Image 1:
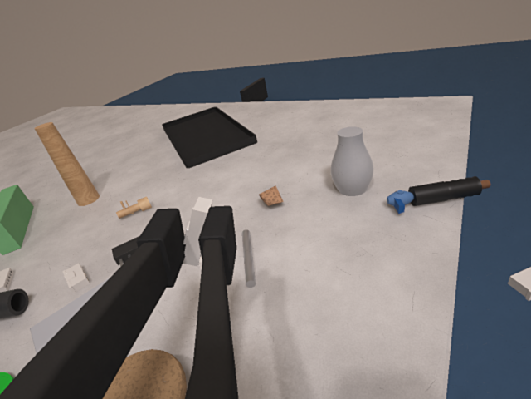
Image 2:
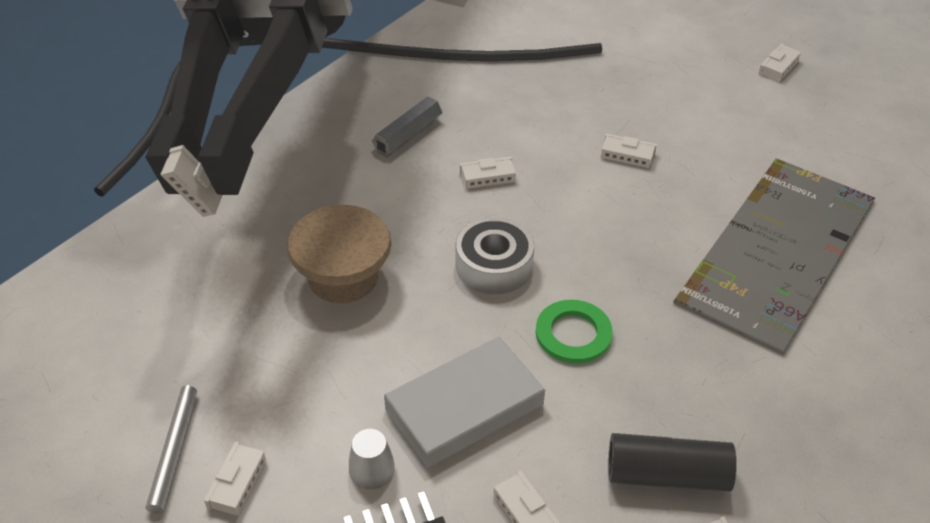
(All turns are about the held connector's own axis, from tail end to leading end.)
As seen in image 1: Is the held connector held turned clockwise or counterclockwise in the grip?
clockwise

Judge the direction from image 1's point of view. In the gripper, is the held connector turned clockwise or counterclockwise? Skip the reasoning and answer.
clockwise

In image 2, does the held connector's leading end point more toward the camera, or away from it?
toward

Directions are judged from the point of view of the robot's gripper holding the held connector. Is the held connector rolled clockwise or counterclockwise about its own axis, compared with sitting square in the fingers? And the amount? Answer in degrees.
clockwise, 18°

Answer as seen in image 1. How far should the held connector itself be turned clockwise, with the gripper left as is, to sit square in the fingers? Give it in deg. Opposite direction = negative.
-18
